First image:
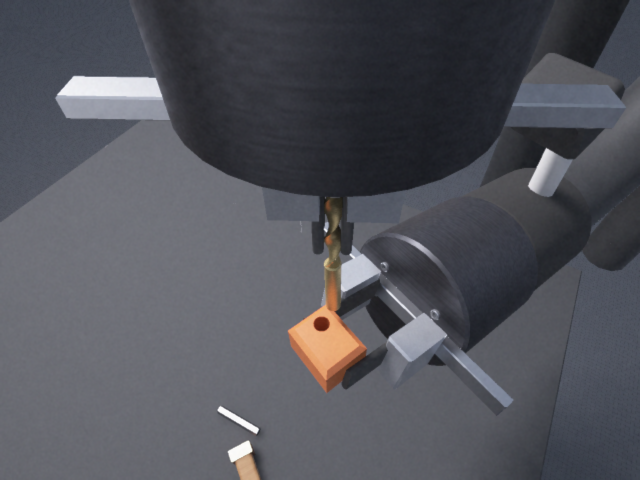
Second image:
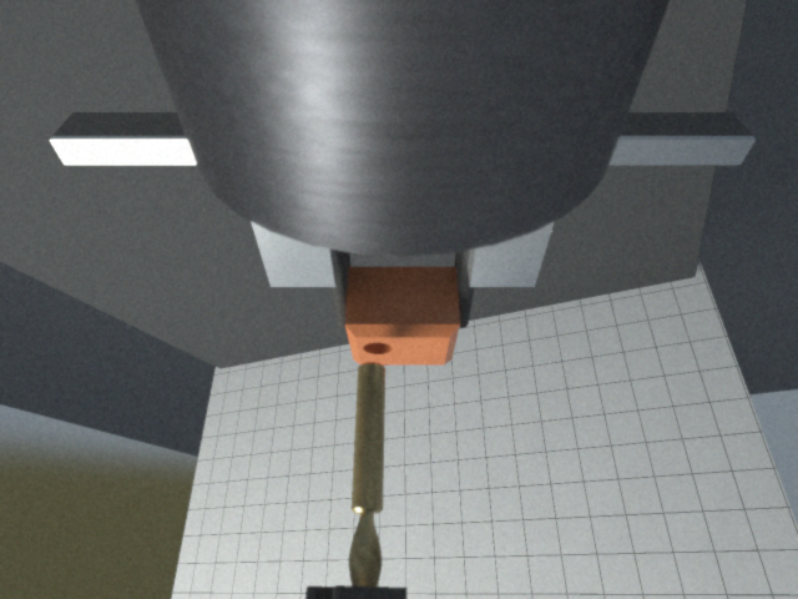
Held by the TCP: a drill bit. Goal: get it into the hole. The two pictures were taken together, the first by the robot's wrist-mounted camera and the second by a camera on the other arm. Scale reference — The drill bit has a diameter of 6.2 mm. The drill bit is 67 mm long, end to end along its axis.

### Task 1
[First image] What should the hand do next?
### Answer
Shift the drill bit 0.0050 m left and 0.0047 m towards the camera. Then guide it straight in.
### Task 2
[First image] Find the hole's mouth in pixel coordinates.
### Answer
[321, 323]
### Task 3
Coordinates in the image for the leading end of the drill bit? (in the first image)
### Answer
[333, 305]
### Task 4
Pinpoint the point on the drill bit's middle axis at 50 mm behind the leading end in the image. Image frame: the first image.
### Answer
[332, 226]
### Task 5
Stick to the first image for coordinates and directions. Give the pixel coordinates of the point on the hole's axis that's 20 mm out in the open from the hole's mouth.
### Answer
[320, 300]
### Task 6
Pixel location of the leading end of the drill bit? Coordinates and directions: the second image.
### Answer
[371, 366]
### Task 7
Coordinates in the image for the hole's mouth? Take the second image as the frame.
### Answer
[377, 348]
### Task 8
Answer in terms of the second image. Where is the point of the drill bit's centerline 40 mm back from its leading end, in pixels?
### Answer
[365, 570]
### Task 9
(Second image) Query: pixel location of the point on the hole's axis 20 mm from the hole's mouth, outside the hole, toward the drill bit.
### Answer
[375, 431]
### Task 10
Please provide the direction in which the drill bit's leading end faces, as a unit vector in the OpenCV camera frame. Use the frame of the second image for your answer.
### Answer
[0.00, -0.87, 0.49]
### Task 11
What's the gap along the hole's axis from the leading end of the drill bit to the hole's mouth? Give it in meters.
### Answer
0.0073 m
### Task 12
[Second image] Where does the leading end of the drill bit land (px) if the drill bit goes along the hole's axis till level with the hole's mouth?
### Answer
[372, 336]
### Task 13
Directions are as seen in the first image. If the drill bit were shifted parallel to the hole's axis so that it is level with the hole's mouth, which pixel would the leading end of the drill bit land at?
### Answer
[333, 313]
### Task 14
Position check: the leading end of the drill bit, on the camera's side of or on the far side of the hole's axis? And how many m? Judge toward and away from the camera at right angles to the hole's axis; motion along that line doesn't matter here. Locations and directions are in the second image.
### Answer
camera's side, 0.0068 m
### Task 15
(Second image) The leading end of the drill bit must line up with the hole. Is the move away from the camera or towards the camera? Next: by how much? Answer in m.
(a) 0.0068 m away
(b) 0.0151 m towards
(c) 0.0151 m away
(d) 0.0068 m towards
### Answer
a
